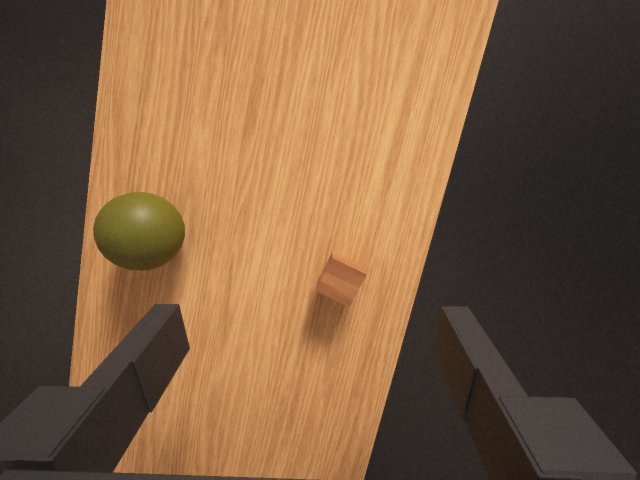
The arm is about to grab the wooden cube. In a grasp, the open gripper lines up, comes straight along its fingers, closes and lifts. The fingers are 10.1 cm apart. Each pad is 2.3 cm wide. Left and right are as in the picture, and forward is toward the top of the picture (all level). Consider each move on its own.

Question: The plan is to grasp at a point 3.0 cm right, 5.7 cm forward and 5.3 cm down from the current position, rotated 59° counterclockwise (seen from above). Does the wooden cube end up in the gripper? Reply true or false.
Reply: false

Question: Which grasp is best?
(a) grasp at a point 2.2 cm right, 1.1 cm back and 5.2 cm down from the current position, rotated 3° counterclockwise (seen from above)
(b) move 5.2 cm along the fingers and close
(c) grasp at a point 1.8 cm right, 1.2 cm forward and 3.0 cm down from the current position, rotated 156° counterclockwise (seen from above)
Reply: (b)

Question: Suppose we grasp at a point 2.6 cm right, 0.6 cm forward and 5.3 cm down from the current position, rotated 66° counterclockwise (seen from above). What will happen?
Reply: It's held firmly, and lifts cleanly.

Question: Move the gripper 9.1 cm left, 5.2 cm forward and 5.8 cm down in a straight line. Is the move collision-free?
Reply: No

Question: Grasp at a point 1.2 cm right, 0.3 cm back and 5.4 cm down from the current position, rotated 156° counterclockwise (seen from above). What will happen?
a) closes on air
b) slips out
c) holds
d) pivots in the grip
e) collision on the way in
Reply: c

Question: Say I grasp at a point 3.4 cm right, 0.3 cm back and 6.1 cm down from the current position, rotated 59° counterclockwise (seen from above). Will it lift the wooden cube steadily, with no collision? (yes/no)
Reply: no
